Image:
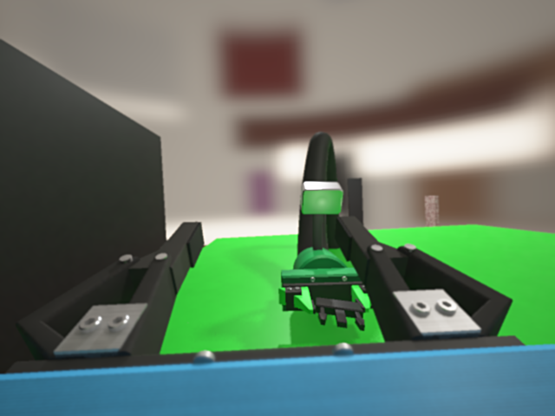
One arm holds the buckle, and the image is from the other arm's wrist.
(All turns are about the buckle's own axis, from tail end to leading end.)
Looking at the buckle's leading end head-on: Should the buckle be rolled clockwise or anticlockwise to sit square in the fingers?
anticlockwise

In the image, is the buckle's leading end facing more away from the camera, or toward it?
toward

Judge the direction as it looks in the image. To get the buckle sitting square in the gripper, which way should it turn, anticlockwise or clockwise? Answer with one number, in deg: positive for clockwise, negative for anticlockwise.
-6

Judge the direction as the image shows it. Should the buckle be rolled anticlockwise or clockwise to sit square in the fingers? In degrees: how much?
6° anticlockwise

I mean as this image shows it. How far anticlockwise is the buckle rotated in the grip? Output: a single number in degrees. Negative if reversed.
-6
